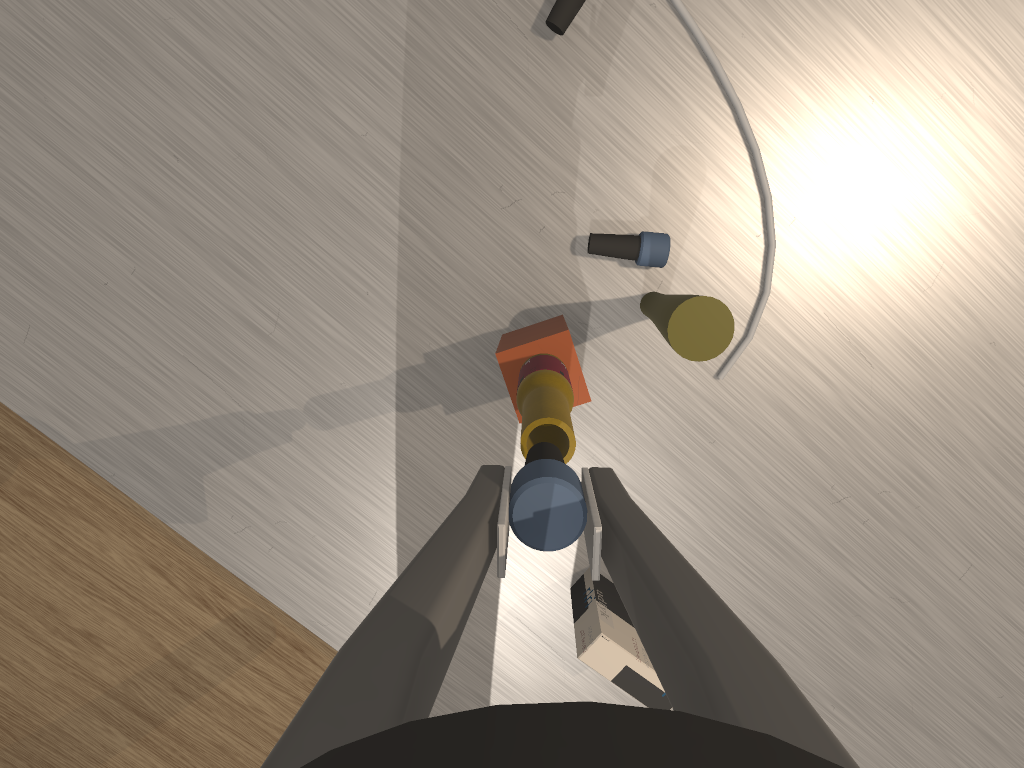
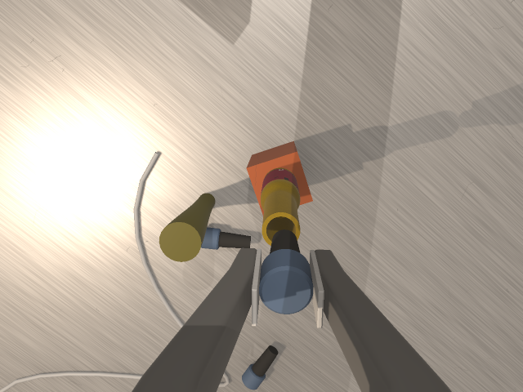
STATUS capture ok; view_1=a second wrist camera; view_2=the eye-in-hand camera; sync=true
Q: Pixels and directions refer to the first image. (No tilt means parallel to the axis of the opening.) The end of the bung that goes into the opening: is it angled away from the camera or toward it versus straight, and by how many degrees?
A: Away from the camera, 3°
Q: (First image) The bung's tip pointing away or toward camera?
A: away
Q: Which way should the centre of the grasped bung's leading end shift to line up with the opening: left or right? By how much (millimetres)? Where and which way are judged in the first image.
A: 1.3 mm right
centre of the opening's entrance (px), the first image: x=548, y=444
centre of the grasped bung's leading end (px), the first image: x=544, y=459
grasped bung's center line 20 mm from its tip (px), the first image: x=545, y=484
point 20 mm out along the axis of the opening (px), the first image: x=549, y=469
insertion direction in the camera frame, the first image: [0.04, -0.23, 0.97]
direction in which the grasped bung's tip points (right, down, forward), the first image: [0.04, -0.18, 0.98]
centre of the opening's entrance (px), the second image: x=281, y=230
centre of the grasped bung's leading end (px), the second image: x=284, y=241
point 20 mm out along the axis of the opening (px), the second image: x=281, y=247
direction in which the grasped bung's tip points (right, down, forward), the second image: [0.04, -0.29, 0.96]
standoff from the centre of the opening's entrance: 12.8 mm
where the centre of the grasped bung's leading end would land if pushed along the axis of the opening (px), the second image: x=284, y=230
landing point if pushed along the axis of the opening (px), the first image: x=543, y=444
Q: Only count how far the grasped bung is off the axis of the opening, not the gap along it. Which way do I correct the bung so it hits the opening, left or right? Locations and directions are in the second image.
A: left
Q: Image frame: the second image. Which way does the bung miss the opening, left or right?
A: right
